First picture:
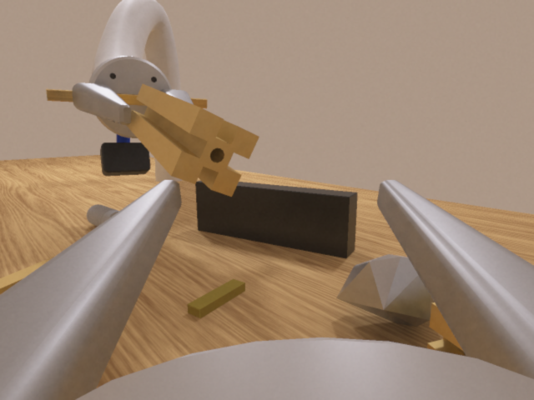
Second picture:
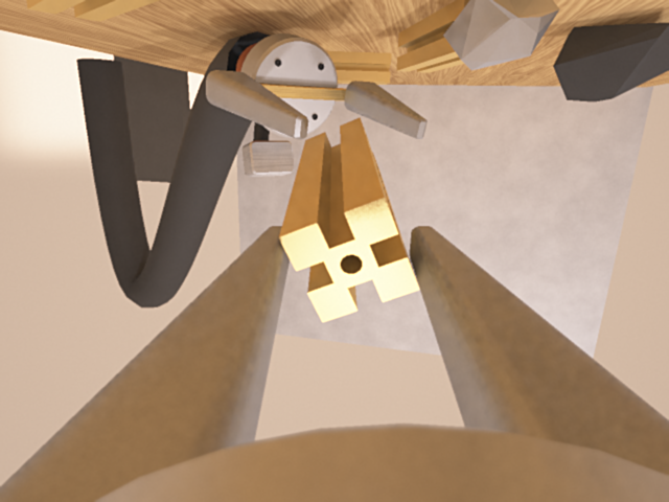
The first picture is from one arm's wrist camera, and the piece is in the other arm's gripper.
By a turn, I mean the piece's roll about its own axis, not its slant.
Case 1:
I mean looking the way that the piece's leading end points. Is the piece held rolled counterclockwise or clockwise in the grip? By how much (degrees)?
counterclockwise, 22°
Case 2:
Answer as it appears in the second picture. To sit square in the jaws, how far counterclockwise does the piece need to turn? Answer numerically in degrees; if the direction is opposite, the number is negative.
-22
